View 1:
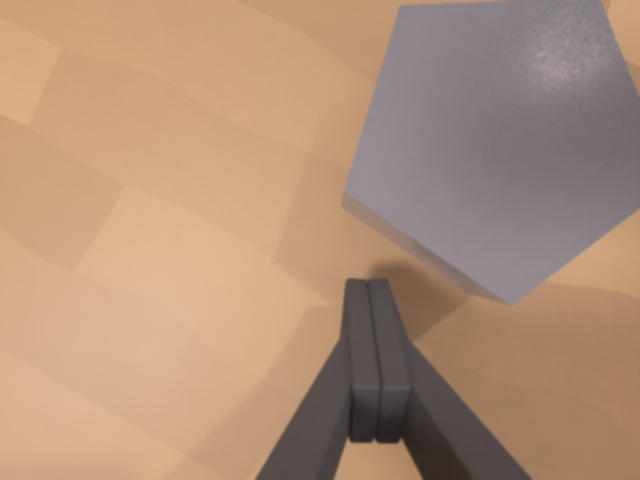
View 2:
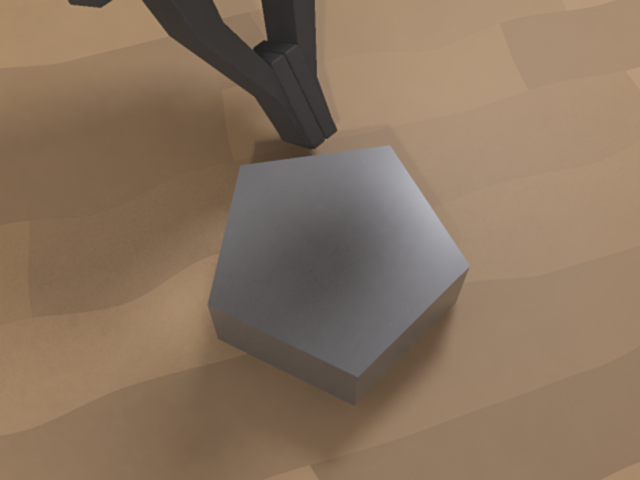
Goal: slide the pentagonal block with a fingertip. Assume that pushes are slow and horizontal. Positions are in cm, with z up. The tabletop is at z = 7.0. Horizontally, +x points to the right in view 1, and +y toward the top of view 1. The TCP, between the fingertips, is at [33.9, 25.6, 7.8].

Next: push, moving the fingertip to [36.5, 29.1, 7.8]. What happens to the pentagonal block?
It slides along with almost no turn.

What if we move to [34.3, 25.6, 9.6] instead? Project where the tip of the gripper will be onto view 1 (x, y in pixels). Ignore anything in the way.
[391, 316]

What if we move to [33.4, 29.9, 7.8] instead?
[347, 154]

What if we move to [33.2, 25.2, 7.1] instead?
[340, 312]
